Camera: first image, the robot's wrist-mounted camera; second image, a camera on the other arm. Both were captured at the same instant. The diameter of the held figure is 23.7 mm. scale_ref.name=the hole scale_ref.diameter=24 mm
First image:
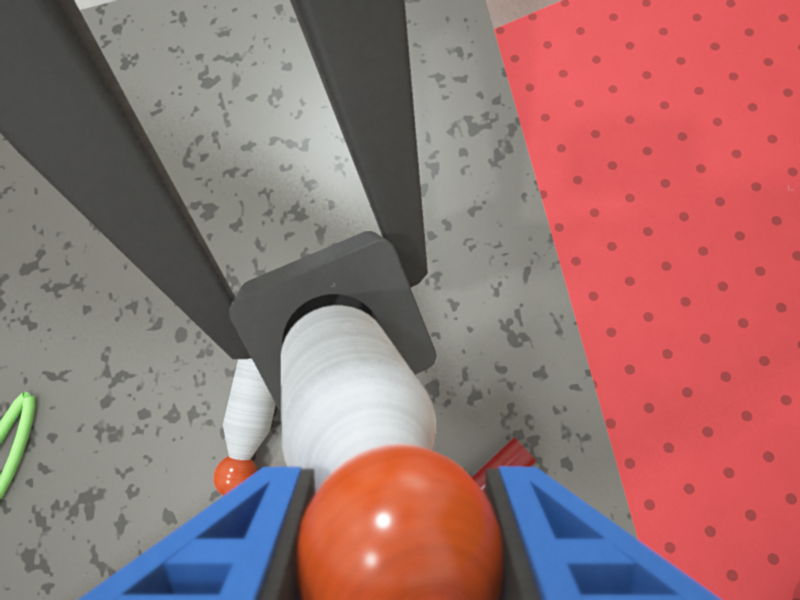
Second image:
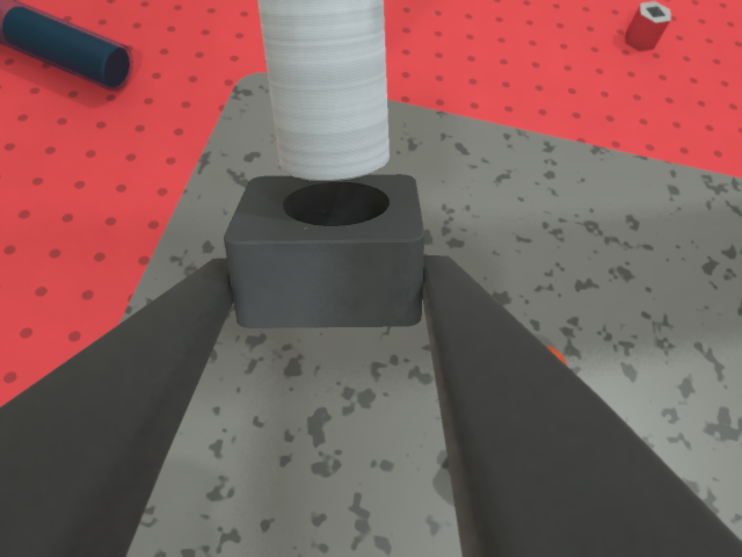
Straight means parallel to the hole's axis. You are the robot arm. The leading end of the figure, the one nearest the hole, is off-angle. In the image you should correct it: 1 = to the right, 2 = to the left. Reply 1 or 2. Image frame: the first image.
1
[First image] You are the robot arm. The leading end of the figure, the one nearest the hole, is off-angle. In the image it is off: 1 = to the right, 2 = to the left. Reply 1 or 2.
2
